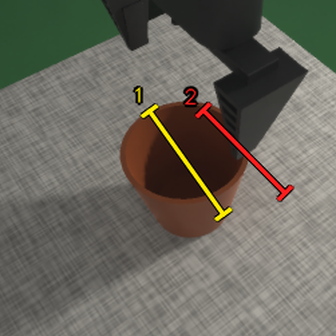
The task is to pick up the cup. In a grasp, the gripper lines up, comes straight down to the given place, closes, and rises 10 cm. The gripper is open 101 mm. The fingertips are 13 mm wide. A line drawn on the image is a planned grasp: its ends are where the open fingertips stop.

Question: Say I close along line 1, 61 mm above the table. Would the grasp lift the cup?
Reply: Yes
